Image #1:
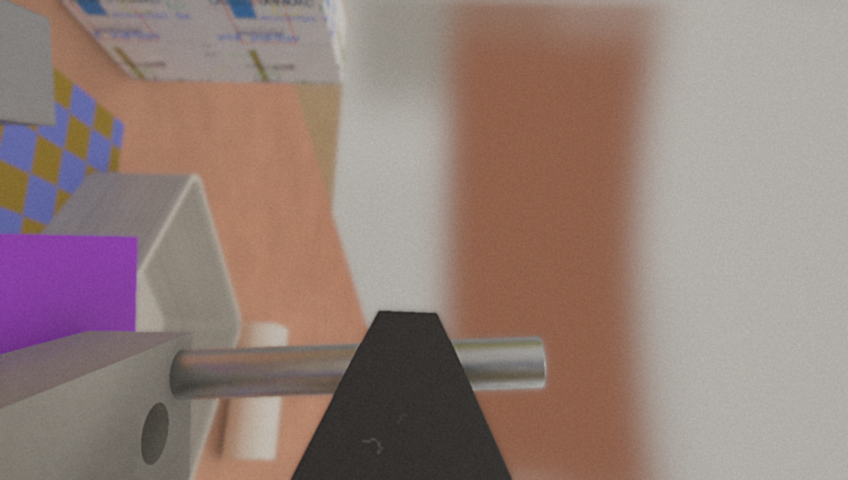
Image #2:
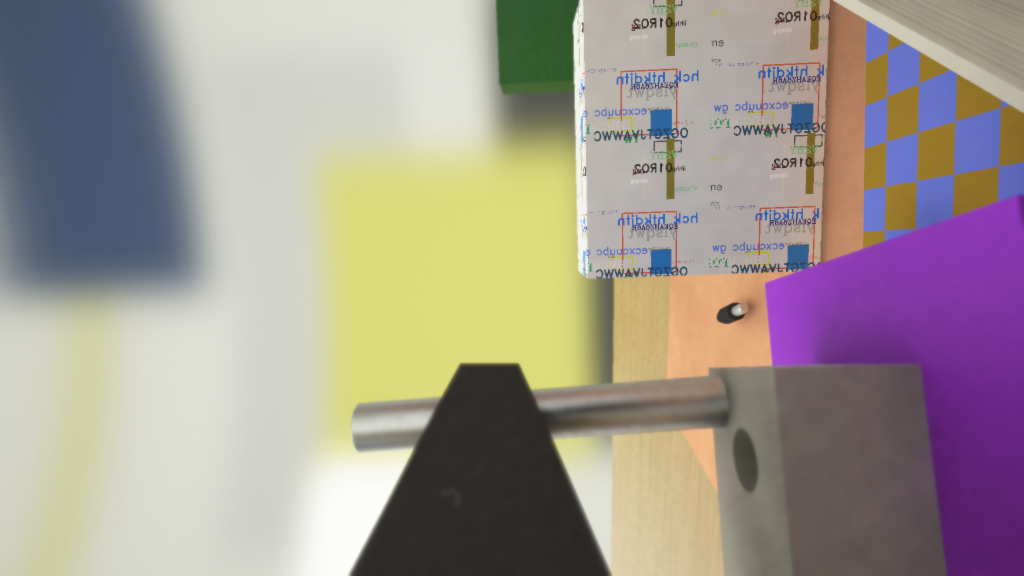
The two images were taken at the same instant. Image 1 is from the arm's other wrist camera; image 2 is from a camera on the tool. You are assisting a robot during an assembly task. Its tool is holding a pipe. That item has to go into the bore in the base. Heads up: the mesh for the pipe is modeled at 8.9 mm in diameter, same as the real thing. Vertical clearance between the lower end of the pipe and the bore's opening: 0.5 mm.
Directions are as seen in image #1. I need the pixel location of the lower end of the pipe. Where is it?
(181, 374)
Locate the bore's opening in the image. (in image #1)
(155, 433)
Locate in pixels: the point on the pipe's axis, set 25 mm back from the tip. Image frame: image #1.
(321, 369)
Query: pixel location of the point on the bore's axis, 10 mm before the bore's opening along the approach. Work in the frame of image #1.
(217, 433)
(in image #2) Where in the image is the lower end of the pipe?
(720, 400)
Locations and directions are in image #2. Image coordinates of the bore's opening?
(744, 460)
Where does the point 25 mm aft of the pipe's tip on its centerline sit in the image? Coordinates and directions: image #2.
(574, 411)
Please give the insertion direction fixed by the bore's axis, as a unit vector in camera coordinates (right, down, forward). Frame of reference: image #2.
[1.00, -0.03, -0.03]
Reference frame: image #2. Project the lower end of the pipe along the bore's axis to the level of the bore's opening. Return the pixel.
(723, 400)
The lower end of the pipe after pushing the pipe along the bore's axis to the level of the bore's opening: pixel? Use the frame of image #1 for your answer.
(179, 374)
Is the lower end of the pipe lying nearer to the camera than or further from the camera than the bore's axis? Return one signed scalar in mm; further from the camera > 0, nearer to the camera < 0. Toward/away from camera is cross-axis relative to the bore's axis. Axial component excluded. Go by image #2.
+6.4
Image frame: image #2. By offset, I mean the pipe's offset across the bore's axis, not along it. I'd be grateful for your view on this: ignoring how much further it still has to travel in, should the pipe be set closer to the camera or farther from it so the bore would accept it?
closer
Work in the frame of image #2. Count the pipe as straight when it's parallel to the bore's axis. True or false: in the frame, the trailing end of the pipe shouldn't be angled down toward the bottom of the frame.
True
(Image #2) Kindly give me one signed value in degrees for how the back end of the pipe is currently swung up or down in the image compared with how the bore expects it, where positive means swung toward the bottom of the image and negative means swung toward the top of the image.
+3°
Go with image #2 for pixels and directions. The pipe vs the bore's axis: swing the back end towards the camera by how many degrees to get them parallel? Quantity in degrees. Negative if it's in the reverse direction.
+4
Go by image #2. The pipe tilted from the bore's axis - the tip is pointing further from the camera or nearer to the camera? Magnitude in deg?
Nearer, 4 deg
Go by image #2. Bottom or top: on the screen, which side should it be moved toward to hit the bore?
bottom
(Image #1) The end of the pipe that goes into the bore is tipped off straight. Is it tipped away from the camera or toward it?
away
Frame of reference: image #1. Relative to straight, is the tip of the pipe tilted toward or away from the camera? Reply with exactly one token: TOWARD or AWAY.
AWAY
